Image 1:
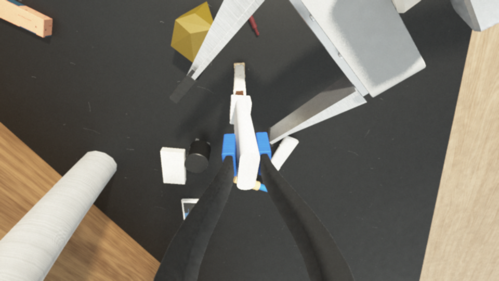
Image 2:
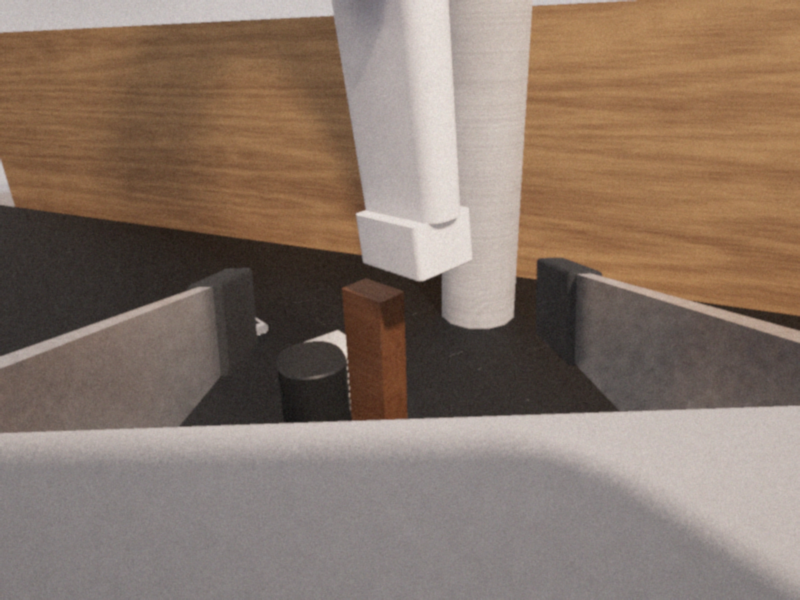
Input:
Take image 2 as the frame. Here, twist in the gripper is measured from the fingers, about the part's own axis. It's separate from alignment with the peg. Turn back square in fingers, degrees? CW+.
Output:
-8°

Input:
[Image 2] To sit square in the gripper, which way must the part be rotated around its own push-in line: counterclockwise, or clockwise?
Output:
It must be rotated counterclockwise, by 8 degrees.

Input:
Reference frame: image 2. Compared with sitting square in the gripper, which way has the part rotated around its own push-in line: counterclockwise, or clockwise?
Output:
It has rotated clockwise, by 8 degrees.

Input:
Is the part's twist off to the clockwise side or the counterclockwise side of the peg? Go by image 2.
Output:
clockwise

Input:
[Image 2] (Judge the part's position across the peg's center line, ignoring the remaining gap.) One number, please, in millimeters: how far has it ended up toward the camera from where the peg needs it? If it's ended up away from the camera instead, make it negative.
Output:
+11.2 mm

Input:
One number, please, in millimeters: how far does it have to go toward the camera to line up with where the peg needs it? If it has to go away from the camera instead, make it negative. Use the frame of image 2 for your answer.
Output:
-11.2 mm

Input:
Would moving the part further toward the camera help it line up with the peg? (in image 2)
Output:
No

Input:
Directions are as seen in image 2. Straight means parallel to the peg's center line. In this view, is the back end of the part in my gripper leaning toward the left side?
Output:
Yes

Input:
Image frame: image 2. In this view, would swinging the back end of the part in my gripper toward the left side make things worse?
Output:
Yes

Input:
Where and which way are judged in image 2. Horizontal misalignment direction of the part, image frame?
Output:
right
